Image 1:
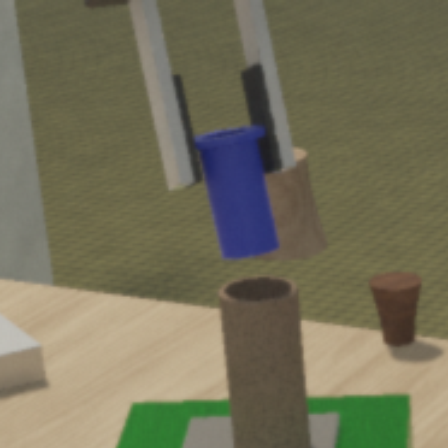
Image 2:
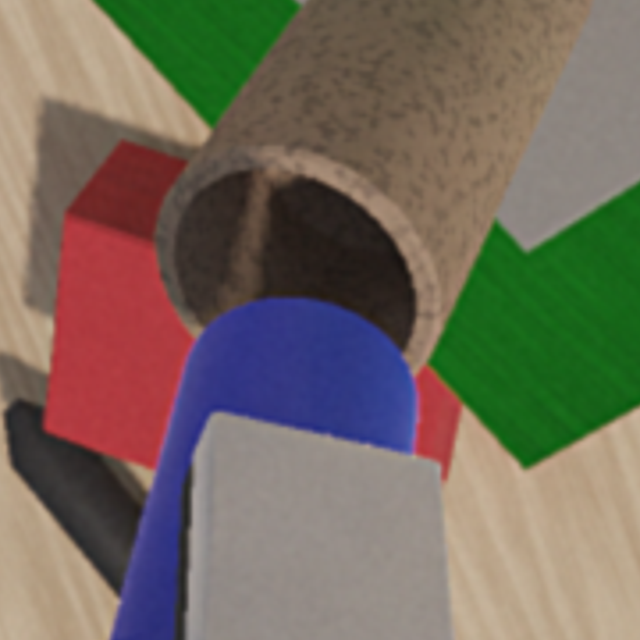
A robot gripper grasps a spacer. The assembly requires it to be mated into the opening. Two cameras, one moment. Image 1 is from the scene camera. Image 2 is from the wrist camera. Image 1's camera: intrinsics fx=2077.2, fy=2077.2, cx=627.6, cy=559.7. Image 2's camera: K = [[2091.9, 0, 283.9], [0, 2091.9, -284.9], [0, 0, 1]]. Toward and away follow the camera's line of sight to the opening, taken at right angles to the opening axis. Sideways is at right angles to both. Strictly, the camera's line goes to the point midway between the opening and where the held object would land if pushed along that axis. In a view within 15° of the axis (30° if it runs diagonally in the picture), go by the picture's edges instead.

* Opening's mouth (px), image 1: (258, 288)
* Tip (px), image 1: (251, 252)
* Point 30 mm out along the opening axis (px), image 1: (248, 185)
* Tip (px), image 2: (299, 396)
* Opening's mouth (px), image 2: (292, 281)
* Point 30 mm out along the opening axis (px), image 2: (119, 575)
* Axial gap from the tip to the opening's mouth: 0.94 cm
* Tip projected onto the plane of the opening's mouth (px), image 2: (344, 313)
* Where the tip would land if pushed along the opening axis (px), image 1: (254, 284)
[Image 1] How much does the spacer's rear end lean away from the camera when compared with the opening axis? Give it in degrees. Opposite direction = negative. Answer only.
10
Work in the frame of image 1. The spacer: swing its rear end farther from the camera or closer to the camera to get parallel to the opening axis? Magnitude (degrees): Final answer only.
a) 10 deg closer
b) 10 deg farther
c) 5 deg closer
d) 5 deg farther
a
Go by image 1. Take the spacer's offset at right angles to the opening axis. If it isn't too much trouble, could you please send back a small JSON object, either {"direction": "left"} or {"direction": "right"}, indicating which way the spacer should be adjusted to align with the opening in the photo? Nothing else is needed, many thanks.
{"direction": "right"}
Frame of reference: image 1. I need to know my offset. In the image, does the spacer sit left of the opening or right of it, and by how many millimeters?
Left of it, 1.0 mm
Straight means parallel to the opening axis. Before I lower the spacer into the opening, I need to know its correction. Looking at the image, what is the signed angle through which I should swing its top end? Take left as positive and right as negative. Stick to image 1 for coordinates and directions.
-7°
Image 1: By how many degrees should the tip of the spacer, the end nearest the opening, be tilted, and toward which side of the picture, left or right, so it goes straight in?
7° to the left
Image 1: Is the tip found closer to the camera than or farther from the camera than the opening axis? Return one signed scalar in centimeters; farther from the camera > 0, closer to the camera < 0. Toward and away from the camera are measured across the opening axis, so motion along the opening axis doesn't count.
0.42
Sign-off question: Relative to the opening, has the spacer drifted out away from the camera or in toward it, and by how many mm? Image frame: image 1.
Out away from the camera, 4.2 mm
